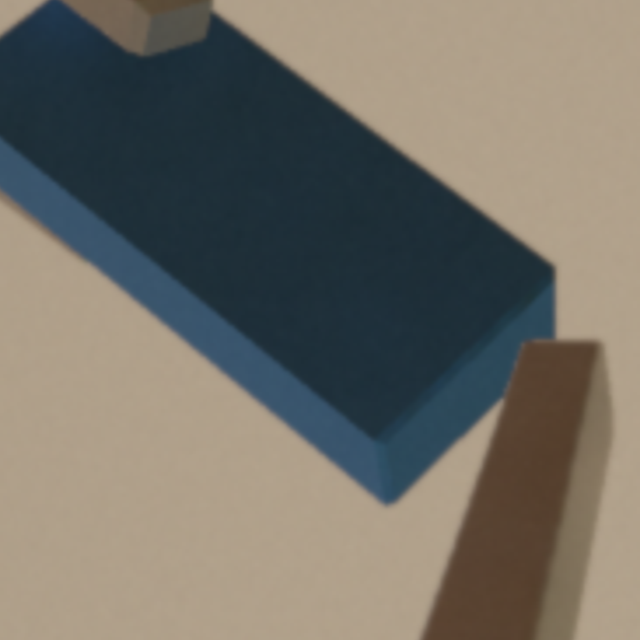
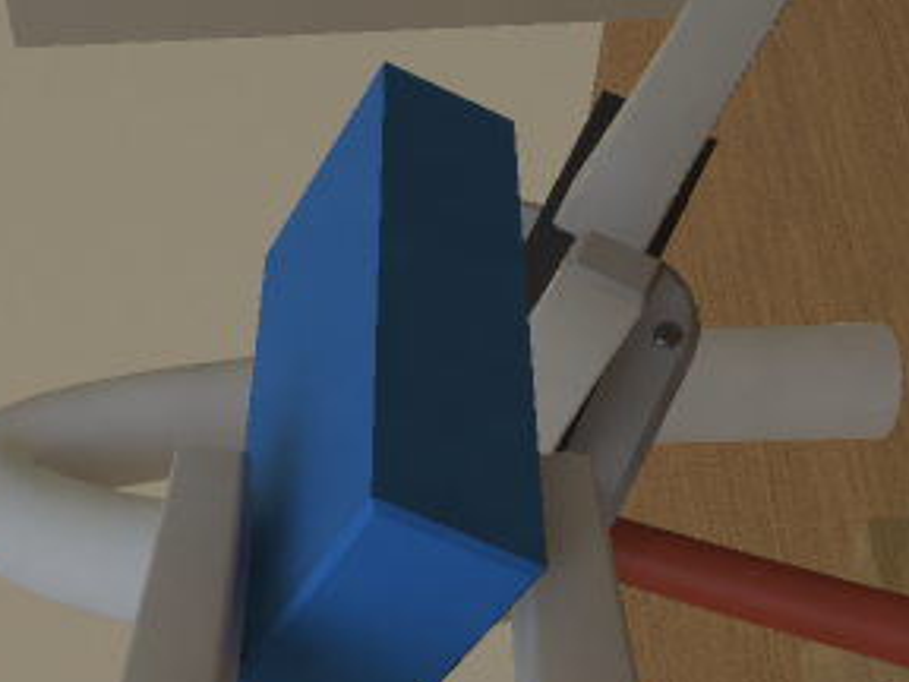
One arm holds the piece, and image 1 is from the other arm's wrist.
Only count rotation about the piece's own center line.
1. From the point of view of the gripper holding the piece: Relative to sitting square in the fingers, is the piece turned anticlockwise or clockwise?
Clockwise
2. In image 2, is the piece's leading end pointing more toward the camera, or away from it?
Away
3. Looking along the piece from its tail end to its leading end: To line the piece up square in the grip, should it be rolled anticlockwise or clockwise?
Anticlockwise
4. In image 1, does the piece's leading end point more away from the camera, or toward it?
Toward
